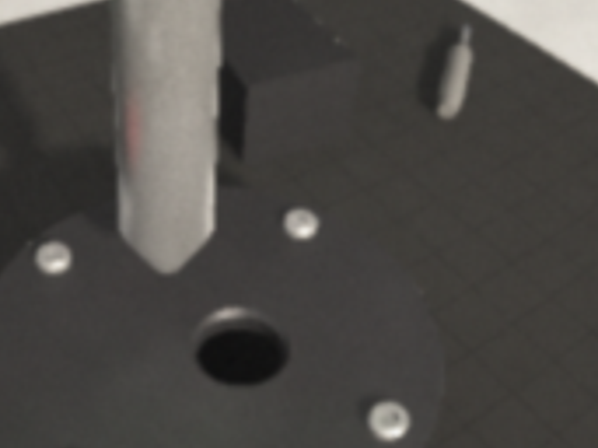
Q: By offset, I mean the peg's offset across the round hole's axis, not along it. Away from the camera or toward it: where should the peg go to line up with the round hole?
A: Toward it
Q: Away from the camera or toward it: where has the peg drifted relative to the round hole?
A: Away from it
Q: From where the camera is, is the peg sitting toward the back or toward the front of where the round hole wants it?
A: back
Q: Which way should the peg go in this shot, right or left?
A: It should go right.
